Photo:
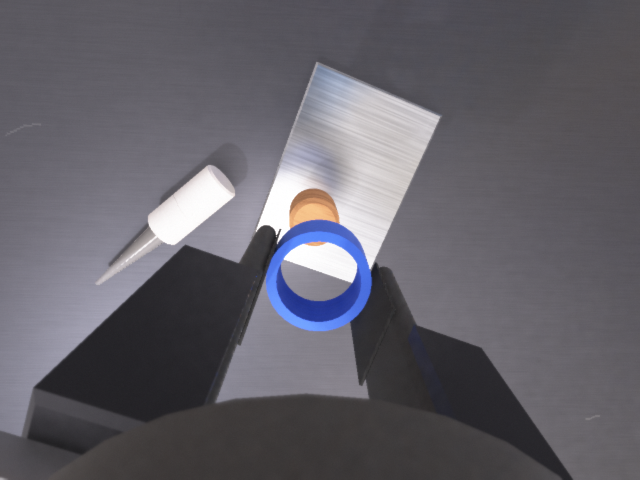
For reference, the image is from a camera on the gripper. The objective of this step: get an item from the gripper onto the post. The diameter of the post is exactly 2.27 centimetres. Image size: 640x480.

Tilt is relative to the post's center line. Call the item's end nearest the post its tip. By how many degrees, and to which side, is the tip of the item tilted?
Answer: 3° to the right
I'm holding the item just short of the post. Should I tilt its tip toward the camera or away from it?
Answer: Toward the camera.
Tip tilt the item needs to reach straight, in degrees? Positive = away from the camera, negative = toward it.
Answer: -5°
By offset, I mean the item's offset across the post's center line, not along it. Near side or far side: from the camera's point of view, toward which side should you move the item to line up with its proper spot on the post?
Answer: Near side
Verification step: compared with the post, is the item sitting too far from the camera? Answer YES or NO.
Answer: YES
